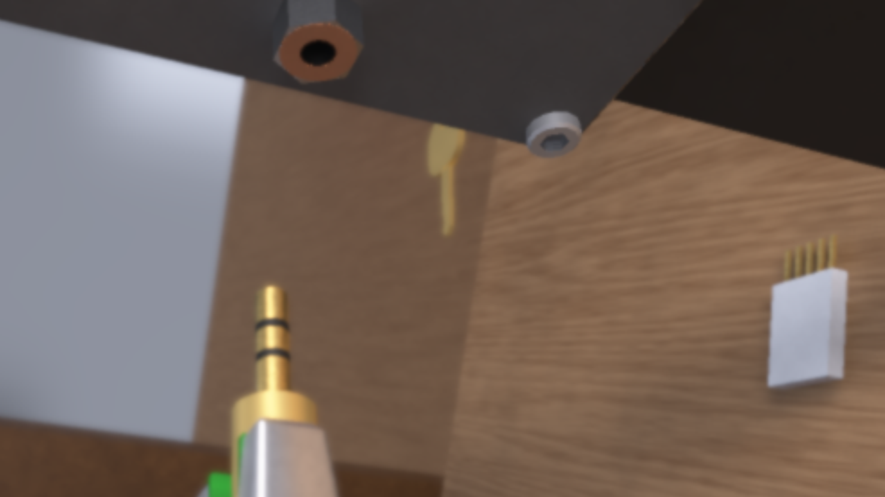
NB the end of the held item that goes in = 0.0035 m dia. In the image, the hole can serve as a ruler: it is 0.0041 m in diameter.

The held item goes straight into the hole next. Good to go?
Not yet. Shift the held item 5.5 mm right and 3.4 mm towards the camera. Then guide it straight in.
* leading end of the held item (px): (271, 292)
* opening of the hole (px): (318, 53)
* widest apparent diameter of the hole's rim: 37 px
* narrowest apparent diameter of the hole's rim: 27 px
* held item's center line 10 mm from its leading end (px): (273, 376)
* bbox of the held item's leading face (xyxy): [259, 285, 283, 299]
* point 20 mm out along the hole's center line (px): (322, 201)
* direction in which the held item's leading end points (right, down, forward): [-0.01, -0.90, 0.43]
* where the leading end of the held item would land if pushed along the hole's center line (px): (269, 76)
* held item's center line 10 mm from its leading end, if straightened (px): (272, 377)
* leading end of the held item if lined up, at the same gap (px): (325, 273)
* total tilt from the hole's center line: 2°
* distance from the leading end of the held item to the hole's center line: 6.5 mm
